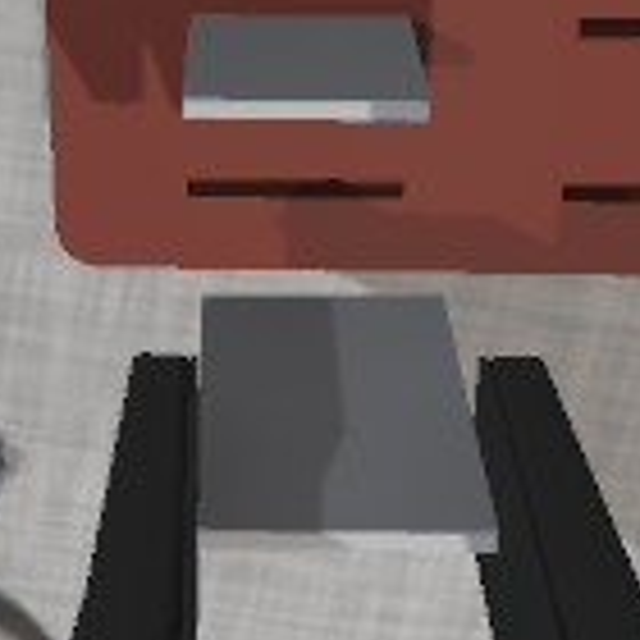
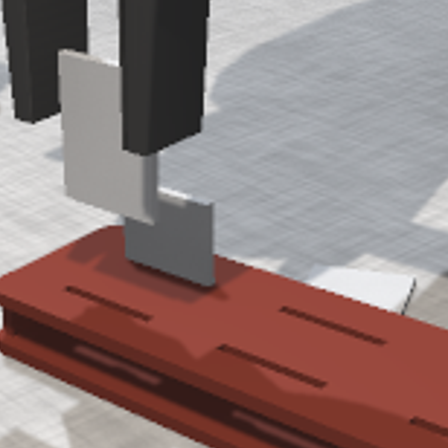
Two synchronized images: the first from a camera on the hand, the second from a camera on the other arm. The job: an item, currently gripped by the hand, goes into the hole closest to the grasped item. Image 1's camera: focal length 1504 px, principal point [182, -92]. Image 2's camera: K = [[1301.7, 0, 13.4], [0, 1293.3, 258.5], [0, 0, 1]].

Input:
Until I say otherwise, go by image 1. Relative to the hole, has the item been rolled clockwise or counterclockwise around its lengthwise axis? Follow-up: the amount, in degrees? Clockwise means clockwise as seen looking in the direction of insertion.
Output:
0°
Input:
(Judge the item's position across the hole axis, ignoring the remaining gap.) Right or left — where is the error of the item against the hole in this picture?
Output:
Right
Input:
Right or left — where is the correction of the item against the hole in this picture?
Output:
Left
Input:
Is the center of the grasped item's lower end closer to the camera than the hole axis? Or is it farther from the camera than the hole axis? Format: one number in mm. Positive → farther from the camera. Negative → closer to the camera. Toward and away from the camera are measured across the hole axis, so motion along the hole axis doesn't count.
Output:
-0.3
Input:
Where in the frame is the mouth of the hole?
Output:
[295, 188]
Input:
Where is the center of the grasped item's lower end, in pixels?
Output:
[322, 302]
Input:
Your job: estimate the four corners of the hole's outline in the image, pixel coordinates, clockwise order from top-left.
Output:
[188, 177], [404, 180], [403, 199], [188, 196]
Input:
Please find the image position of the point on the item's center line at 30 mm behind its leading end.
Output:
[345, 524]
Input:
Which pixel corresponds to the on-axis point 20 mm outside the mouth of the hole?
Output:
[302, 292]
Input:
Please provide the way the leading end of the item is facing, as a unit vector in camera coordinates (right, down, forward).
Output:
[0.02, -0.35, 0.93]
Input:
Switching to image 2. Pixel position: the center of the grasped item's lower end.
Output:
[110, 209]
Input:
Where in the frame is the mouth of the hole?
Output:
[107, 303]
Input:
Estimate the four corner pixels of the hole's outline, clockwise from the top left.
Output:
[62, 289], [70, 285], [154, 317], [147, 322]
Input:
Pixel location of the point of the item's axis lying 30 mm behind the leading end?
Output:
[105, 70]
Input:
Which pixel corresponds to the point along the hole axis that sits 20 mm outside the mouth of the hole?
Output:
[102, 218]
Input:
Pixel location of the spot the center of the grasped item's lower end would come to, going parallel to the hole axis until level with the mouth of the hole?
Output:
[115, 304]
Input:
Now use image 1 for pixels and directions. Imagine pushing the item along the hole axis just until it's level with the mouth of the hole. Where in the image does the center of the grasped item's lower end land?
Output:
[312, 184]
